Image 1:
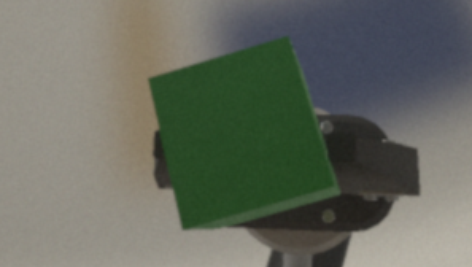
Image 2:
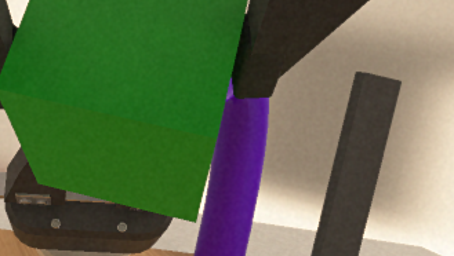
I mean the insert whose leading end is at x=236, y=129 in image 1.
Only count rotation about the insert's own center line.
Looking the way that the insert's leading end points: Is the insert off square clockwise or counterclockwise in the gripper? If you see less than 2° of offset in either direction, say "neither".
Clockwise
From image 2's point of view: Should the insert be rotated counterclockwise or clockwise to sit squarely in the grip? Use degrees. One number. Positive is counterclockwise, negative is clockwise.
17
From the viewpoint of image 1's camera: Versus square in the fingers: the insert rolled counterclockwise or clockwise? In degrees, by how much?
Counterclockwise, 17°
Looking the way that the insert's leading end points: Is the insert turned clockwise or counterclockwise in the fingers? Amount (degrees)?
Clockwise, 17°
